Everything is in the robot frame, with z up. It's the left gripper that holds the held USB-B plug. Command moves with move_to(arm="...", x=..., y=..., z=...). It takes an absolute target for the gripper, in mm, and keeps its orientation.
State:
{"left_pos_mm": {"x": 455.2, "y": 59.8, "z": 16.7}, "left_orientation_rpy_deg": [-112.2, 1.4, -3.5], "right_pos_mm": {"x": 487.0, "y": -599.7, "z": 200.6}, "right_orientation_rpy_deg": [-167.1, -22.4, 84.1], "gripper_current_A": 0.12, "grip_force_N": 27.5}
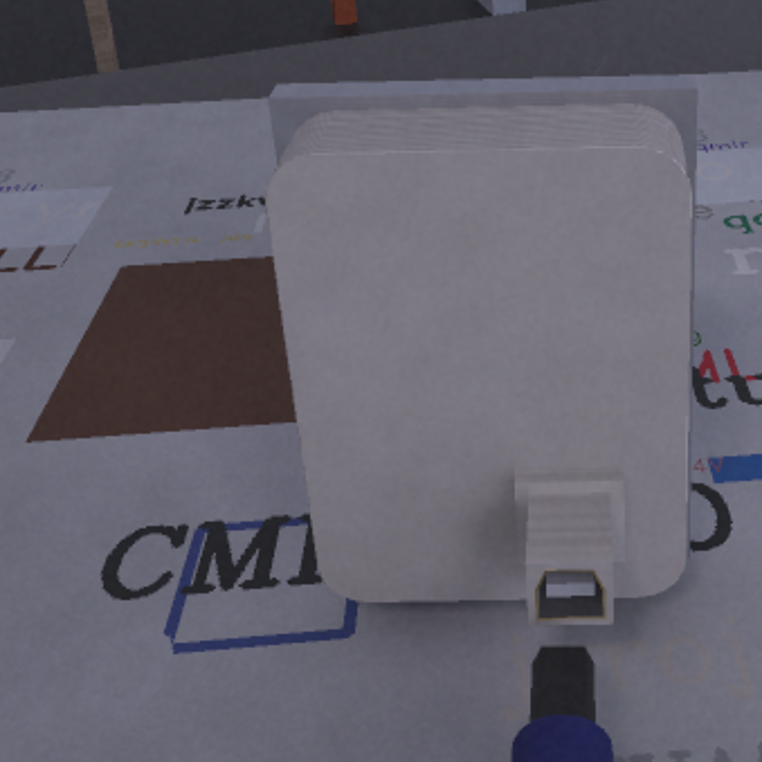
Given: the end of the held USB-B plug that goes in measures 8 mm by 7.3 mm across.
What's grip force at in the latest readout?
27.5 N
